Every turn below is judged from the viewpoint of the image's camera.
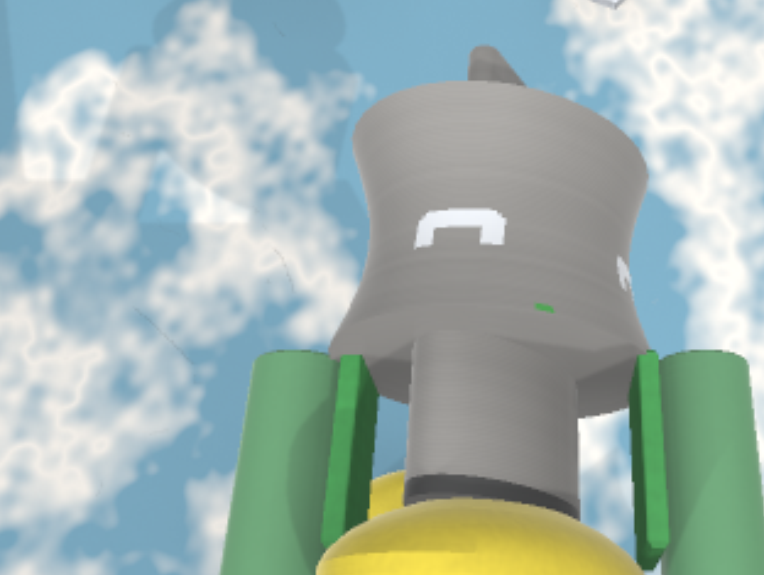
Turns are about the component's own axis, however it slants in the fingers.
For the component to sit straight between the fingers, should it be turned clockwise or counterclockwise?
clockwise
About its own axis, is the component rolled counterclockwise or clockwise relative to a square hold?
counterclockwise
